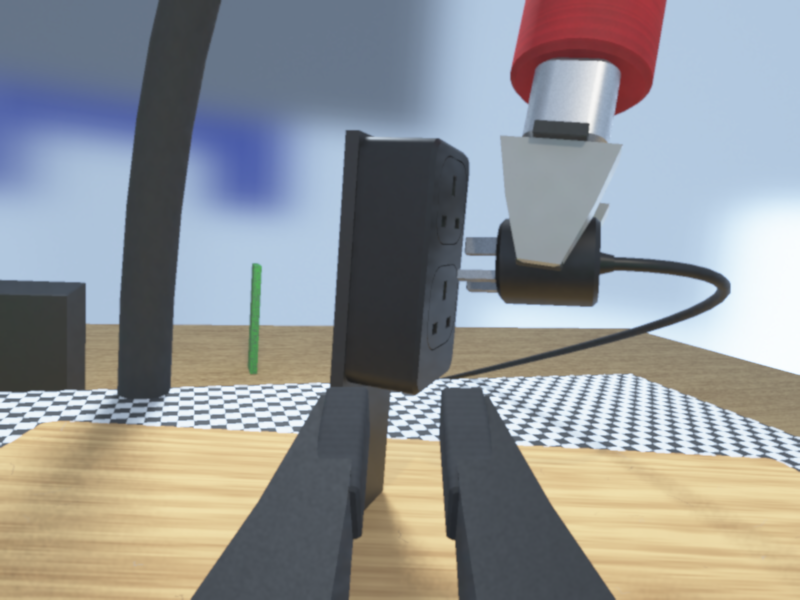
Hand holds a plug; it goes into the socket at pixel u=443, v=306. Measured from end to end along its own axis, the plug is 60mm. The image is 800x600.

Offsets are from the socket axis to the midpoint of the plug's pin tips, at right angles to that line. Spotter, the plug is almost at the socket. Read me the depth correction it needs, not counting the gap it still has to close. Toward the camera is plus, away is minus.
-2.7 mm
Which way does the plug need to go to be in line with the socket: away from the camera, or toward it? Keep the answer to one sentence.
It needs to go away from the camera.
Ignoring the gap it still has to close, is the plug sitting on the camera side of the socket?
Yes
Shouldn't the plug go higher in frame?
No
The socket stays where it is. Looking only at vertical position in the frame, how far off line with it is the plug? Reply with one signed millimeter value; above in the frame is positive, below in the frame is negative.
+22.1 mm
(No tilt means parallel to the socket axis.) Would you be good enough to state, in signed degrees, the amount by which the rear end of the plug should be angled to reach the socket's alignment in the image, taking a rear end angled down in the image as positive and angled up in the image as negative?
+5°
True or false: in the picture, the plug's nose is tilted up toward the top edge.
False
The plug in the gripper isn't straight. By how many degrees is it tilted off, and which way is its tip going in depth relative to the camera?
2°, tip toward the camera
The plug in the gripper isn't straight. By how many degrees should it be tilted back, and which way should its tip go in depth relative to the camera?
2°, tip away from the camera
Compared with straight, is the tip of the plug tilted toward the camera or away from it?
The tip is tilted 2° toward the camera.
